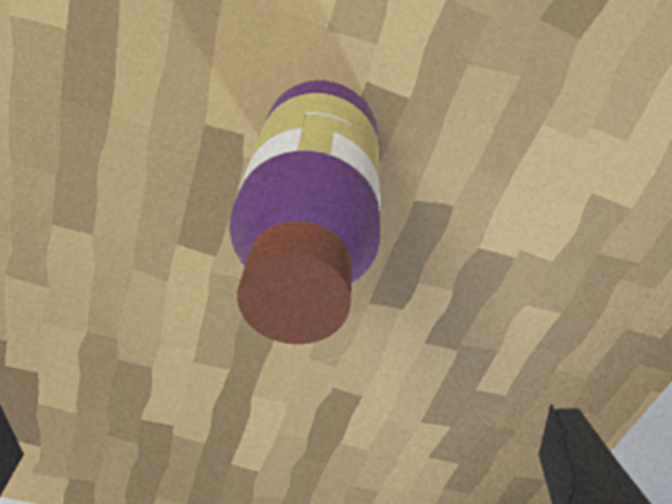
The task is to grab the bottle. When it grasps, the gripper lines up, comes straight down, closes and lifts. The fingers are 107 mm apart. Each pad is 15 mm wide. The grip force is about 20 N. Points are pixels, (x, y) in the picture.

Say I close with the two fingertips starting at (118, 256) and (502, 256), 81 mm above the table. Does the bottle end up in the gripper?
Yes
